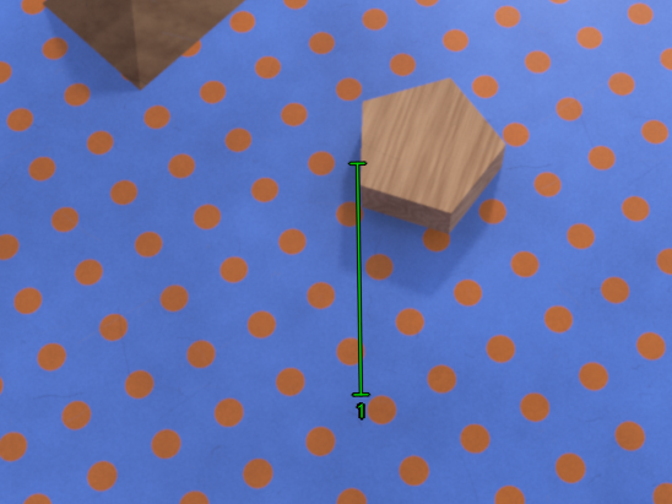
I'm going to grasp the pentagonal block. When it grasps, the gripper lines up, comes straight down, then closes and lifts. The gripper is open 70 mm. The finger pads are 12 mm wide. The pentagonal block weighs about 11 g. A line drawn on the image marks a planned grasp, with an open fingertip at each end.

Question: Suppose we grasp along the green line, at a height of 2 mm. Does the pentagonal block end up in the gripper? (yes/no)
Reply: no
